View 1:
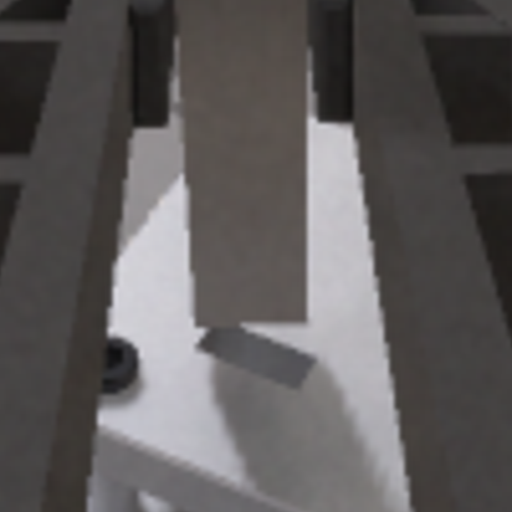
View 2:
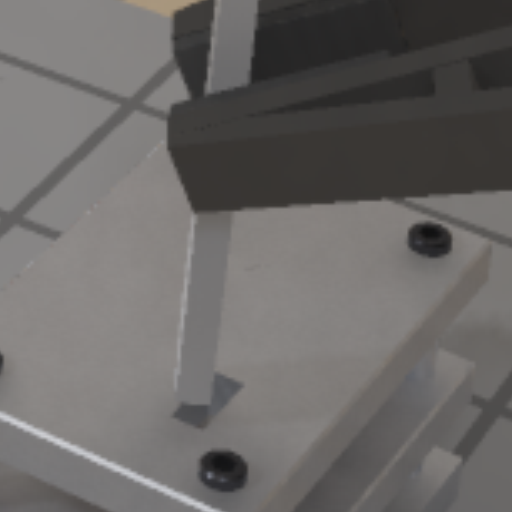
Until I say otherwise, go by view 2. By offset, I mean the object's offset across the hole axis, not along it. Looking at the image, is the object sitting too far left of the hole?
Yes
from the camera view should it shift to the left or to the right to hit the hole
to the right
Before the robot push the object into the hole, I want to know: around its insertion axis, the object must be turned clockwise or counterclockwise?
Clockwise
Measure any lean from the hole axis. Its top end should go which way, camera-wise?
Away from the camera.
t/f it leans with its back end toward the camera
true
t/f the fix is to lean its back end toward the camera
false
